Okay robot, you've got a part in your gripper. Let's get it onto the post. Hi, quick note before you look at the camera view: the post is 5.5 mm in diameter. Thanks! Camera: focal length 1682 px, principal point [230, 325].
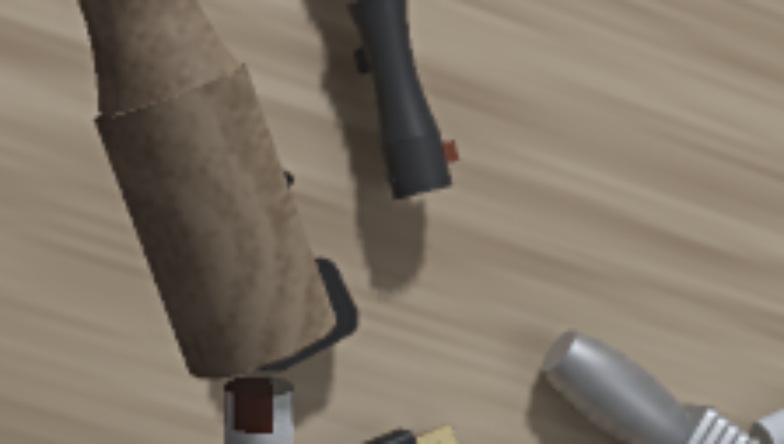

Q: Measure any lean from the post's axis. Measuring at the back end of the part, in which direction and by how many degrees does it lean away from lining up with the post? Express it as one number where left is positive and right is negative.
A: +20°
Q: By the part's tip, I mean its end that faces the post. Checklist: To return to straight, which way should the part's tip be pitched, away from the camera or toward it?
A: The tip should be pitched 3° away from the camera.
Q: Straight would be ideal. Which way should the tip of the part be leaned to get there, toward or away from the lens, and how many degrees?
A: Away from the lens, 3°
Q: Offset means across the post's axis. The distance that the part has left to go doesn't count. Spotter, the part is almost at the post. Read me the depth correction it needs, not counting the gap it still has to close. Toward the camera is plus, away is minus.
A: +1.7 mm
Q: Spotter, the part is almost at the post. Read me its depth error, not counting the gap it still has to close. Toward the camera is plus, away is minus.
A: -1.7 mm
